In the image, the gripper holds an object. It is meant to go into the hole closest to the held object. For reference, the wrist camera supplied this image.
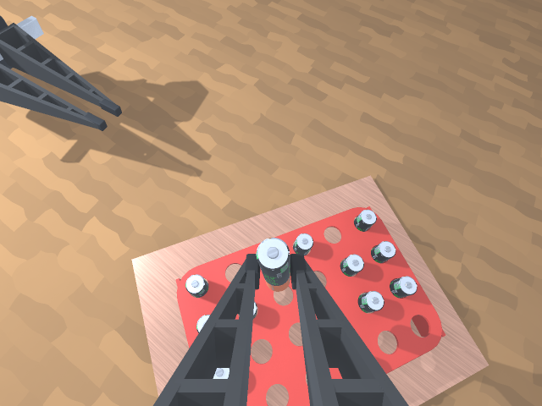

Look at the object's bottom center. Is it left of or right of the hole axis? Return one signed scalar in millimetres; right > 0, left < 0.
-9.8

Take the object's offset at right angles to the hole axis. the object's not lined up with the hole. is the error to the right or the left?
to the left

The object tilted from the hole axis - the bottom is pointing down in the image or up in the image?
down

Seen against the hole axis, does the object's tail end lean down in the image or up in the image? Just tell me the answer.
up

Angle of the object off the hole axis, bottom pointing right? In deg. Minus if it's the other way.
7
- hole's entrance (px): (283, 294)
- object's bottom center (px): (277, 278)
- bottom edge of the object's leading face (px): (278, 291)
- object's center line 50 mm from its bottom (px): (272, 253)
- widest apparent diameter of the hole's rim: 21 px
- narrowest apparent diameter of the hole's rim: 20 px
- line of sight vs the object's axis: 12°
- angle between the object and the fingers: 45°
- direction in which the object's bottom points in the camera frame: [0.07, 0.48, 0.87]

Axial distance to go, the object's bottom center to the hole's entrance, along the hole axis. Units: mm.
Unclear when looking along the axis: probably 59 to 84 mm. A look from the side would settle it.
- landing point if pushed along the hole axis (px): (271, 294)
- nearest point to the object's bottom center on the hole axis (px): (294, 280)
